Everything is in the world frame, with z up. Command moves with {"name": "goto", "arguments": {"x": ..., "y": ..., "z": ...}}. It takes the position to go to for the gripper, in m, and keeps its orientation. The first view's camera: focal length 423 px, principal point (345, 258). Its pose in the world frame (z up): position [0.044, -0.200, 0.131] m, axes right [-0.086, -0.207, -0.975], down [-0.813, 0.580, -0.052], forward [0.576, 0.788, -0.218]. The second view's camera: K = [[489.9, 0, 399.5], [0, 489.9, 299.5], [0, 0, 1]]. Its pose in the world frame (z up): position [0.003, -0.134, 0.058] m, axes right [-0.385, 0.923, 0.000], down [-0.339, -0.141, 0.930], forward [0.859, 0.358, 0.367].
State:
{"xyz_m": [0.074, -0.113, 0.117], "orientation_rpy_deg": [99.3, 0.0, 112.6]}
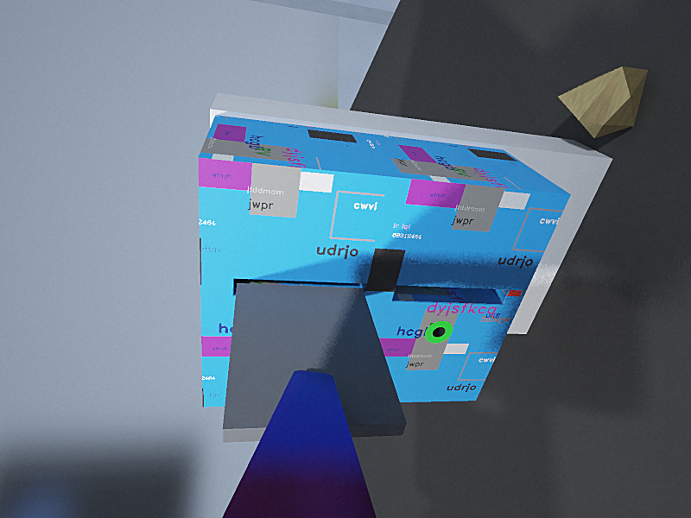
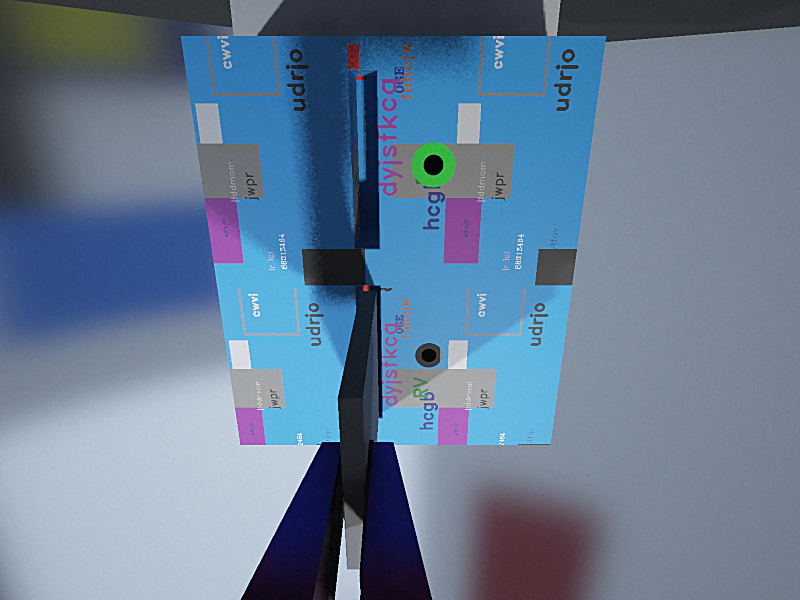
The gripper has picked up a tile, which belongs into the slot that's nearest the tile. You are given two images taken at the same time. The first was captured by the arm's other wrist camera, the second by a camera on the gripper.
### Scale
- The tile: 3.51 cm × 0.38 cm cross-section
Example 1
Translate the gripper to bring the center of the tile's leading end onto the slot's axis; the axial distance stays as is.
{"name": "goto", "arguments": {"x": 0.074, "y": -0.113, "z": 0.117}}
